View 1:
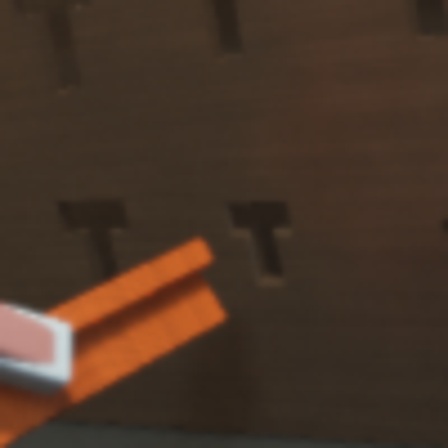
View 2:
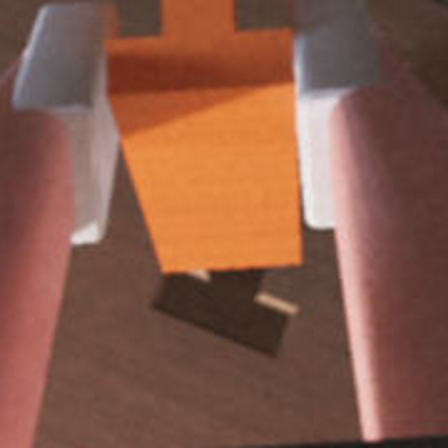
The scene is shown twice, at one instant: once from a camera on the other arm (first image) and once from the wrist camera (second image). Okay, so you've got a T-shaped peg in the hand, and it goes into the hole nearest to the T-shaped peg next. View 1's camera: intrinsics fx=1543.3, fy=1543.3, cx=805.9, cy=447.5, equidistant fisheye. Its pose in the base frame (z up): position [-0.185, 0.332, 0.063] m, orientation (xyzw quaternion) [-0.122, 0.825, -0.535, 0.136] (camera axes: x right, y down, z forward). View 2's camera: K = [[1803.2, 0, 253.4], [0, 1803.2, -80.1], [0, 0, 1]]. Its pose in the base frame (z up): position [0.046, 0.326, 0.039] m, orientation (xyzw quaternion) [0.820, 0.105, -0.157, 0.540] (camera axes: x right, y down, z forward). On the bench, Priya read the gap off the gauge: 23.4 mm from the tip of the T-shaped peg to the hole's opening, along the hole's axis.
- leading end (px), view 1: (197, 289)
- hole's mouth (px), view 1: (262, 243)
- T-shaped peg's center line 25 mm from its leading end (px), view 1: (112, 334)
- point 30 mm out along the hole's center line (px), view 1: (165, 291)
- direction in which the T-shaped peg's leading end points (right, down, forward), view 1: [0.32, -0.40, 0.86]
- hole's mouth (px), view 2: (239, 268)
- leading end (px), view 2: (228, 201)
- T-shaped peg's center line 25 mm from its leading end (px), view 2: (218, 137)
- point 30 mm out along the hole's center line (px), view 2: (238, 209)
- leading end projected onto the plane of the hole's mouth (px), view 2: (230, 247)
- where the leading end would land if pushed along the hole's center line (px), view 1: (271, 252)
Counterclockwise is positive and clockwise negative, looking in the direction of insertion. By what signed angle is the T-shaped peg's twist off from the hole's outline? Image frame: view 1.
+25°
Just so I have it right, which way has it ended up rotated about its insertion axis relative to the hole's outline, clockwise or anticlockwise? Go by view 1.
Anticlockwise
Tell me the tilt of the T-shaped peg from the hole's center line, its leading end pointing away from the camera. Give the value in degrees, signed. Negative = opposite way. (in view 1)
+2
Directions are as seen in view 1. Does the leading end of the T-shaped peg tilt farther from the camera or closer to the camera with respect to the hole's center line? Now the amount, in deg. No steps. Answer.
2° farther
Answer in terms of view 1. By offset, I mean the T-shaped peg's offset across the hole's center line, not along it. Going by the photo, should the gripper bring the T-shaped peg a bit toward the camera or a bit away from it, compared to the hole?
A bit away from the camera, 1.4 mm.
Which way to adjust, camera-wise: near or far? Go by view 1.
Far.
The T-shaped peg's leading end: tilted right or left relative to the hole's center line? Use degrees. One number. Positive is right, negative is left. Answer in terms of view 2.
+2
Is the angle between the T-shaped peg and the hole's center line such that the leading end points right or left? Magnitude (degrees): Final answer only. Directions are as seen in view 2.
2° right
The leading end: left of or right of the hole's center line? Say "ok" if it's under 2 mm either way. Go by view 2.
ok
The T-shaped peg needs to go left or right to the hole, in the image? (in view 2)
Right
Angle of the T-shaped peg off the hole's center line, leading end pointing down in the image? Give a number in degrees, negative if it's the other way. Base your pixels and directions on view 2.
+1
